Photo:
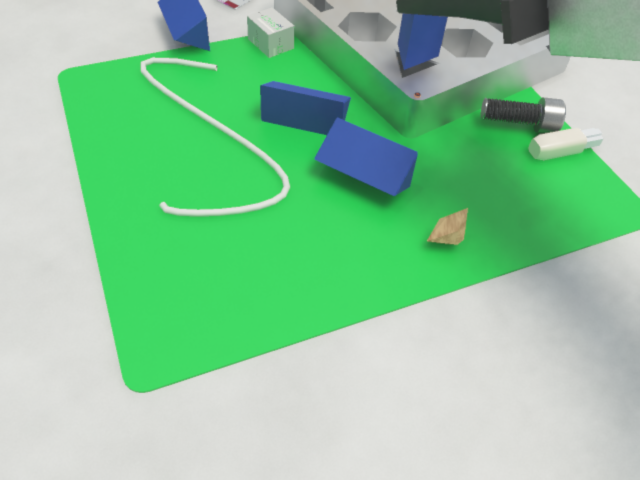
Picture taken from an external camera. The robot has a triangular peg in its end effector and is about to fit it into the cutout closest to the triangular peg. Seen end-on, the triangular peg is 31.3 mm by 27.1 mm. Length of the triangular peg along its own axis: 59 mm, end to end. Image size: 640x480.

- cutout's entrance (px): (412, 63)
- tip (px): (413, 57)
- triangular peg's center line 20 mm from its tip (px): (418, 31)
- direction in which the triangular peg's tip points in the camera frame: [-0.05, 0.63, 0.78]
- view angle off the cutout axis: 56°
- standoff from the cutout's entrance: 4.7 mm
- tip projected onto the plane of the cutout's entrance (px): (412, 63)
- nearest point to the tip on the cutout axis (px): (413, 57)
